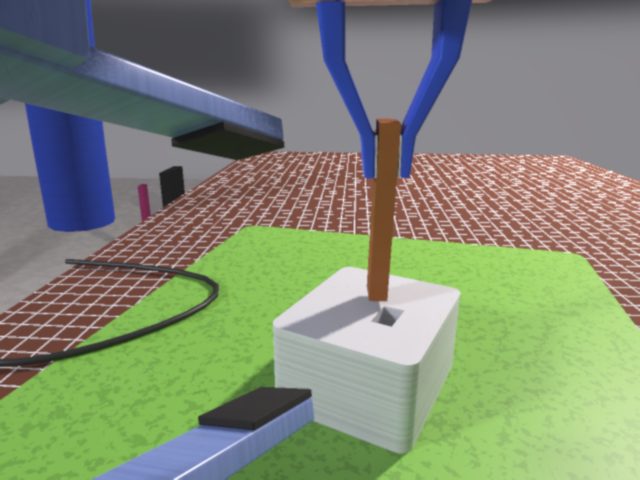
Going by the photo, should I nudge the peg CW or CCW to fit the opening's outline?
Nudge it 28° CW.
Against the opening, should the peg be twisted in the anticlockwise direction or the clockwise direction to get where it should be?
clockwise
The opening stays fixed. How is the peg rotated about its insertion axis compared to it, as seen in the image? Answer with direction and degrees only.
counterclockwise 28 degrees
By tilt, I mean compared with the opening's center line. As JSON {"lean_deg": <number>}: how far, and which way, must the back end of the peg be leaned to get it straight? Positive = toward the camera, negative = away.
{"lean_deg": -2}
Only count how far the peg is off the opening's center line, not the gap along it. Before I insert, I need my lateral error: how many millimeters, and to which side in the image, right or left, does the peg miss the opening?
7 mm, left
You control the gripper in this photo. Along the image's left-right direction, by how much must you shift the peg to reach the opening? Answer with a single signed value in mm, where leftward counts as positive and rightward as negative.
-7 mm
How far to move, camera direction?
18 mm toward the camera.
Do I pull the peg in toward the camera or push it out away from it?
Pull it in toward the camera, 18 mm.
